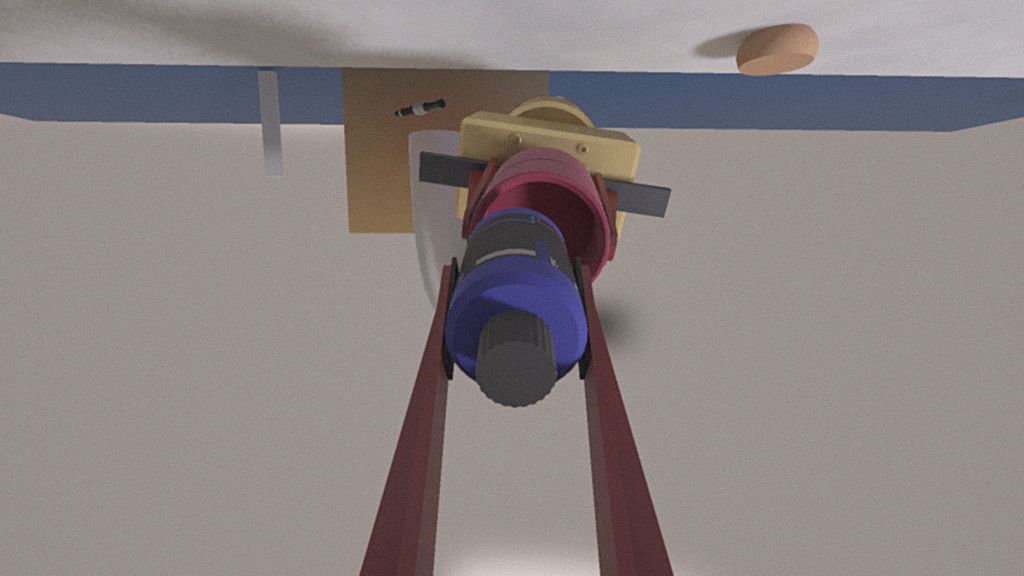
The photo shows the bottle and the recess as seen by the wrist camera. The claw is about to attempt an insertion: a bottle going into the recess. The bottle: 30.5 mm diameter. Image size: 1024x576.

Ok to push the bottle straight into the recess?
No. Tilt the bottle's back end 4° to the left, pivoting on its leading end. Shift the bottle 7 mm to the right. Then push it straight in.
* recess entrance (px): (538, 243)
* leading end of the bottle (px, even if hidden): (516, 253)
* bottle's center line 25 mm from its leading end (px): (516, 289)
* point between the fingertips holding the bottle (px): (516, 269)
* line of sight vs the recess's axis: 19°
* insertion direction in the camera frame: [0.07, -0.42, 0.90]
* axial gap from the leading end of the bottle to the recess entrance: 10 mm
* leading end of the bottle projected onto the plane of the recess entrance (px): (518, 243)
